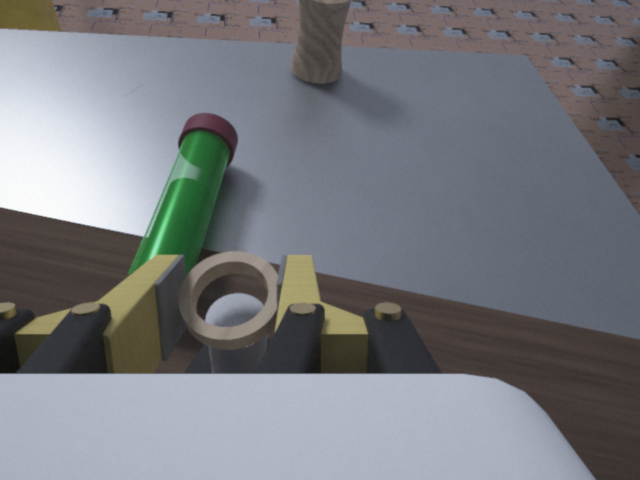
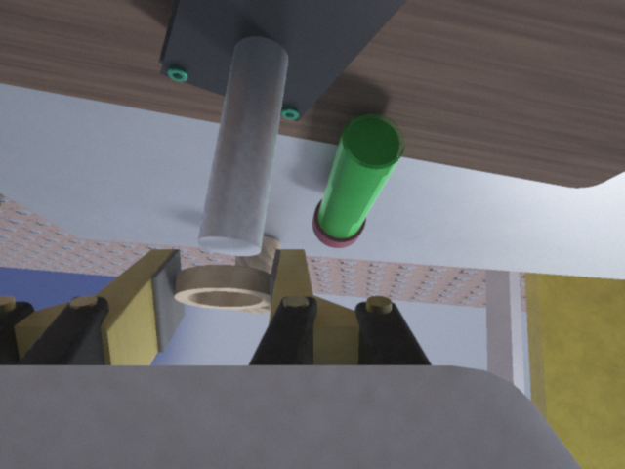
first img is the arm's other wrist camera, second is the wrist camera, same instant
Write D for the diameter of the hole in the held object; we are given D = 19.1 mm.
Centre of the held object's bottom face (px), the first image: [233, 304]
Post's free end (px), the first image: [237, 319]
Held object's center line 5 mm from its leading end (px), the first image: [230, 294]
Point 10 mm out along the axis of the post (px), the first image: [236, 300]
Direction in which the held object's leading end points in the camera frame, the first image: [0.00, 0.62, 0.78]
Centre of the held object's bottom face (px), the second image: [226, 277]
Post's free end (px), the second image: [229, 247]
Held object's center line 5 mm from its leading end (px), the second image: [225, 296]
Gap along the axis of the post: 8.5 mm
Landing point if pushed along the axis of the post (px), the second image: [232, 247]
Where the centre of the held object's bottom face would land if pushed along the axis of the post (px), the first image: [234, 320]
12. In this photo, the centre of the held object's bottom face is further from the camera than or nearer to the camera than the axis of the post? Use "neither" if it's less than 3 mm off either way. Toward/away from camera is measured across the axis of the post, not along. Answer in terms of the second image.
neither
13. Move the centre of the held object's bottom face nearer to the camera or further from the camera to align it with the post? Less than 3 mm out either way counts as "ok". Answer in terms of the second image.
ok
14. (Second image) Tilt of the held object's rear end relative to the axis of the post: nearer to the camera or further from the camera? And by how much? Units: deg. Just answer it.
3° nearer
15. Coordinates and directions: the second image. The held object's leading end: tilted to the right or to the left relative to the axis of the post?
Left
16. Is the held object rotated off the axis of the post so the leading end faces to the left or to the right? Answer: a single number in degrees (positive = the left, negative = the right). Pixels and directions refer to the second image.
6
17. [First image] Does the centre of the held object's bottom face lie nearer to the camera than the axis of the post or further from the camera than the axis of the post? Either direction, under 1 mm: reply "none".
none
